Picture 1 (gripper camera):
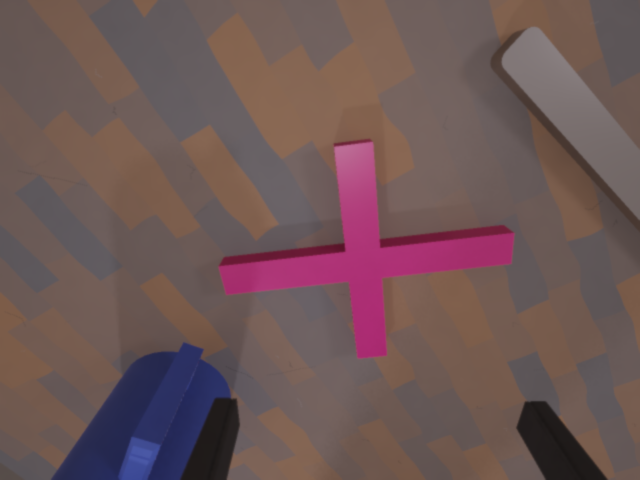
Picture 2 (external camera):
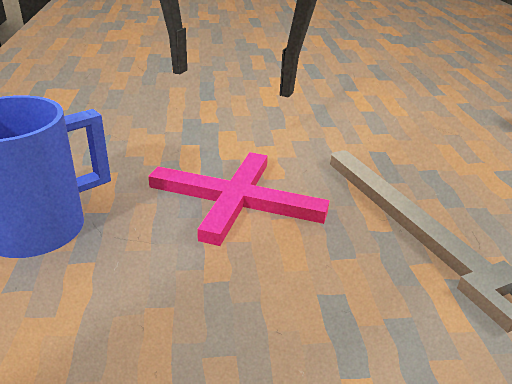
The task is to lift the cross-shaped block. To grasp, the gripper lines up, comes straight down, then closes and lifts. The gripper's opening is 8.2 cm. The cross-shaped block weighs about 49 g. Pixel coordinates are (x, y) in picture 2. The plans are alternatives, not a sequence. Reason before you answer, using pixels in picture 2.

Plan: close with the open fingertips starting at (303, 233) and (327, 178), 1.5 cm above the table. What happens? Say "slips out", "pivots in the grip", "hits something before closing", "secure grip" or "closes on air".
Way in: clear.
Between the pads: nothing. They close 0.3 cm short of it.
Answer: closes on air

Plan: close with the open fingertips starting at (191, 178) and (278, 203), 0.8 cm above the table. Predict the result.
Way in: a finger hits the cross-shaped block at (193, 173).
Answer: A finger hits the cross-shaped block on the way in.
